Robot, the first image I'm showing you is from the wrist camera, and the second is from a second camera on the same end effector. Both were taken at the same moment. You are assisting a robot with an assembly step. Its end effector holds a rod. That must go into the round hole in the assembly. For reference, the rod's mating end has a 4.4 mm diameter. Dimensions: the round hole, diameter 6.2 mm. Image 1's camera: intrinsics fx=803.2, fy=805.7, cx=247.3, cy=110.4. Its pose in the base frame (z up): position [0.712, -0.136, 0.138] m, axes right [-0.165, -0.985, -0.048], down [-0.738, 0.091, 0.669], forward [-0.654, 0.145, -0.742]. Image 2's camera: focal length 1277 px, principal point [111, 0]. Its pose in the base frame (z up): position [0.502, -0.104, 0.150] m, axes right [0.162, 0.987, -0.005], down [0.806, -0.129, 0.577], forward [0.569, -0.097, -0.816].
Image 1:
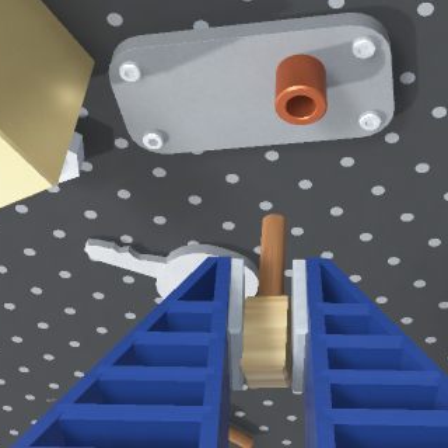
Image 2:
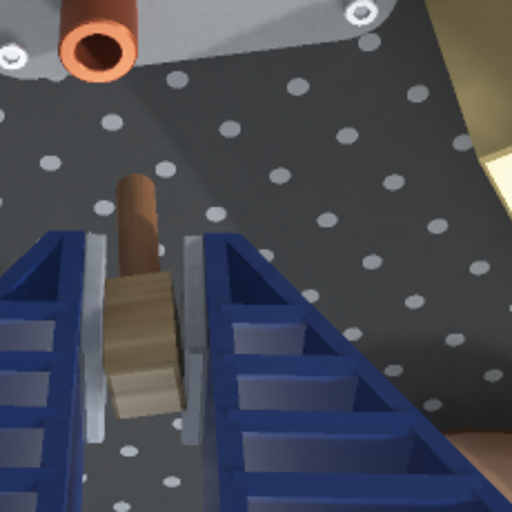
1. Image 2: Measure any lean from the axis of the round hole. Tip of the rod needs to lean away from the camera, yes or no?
No
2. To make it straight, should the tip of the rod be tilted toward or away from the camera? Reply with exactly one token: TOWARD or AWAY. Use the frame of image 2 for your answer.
TOWARD
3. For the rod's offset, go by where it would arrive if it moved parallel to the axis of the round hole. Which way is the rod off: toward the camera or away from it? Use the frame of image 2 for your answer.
Toward the camera, 2.3 mm.
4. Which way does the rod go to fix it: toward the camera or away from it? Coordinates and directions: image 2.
Away from the camera, 2.3 mm.
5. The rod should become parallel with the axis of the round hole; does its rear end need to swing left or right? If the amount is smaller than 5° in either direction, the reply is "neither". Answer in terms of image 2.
neither
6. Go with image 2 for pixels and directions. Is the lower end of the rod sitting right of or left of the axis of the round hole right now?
Right
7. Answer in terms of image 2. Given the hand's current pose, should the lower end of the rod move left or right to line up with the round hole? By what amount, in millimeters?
Left, 4.6 mm
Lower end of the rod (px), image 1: [274, 221]
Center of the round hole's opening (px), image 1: [301, 107]
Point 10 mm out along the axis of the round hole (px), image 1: [301, 141]
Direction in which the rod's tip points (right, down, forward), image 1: [0.07, -0.71, 0.70]
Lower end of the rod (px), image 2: [135, 188]
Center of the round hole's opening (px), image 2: [98, 53]
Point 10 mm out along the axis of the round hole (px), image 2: [97, 101]
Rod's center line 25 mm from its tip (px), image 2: [144, 355]
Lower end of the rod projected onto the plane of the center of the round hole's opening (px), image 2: [133, 39]
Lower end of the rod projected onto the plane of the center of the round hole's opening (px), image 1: [278, 115]
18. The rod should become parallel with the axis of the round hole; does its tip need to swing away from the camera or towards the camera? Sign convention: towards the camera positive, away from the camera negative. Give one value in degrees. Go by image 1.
-4
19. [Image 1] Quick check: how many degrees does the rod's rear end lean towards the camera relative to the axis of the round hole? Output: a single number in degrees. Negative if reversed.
-4
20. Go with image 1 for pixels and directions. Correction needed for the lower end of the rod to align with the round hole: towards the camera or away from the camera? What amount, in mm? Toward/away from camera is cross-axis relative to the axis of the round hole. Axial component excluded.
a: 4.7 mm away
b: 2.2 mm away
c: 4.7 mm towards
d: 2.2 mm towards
d
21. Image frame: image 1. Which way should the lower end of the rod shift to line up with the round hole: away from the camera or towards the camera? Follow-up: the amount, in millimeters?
Towards, 2.2 mm
